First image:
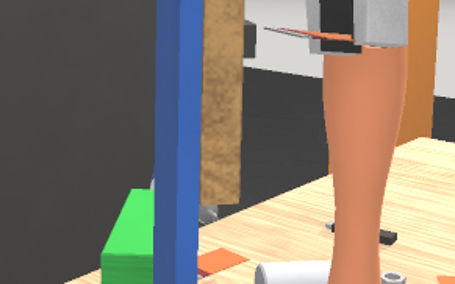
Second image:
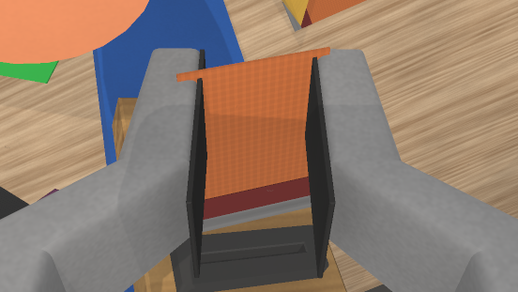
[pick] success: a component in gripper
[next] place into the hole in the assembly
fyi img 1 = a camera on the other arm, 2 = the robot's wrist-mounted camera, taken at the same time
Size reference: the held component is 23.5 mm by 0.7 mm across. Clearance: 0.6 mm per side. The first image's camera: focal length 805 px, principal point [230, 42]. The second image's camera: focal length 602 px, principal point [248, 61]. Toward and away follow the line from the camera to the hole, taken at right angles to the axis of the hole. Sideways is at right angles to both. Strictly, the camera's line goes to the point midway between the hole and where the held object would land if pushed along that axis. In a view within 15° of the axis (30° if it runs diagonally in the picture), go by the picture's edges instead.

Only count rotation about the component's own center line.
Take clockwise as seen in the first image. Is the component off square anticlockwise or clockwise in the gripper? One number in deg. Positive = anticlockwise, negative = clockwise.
-15
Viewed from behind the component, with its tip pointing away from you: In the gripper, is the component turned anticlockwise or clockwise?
Anticlockwise
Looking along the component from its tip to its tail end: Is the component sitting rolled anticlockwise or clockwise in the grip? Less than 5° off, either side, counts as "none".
Clockwise
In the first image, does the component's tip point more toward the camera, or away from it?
Toward
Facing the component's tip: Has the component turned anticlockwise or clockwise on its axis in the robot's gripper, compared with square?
Clockwise
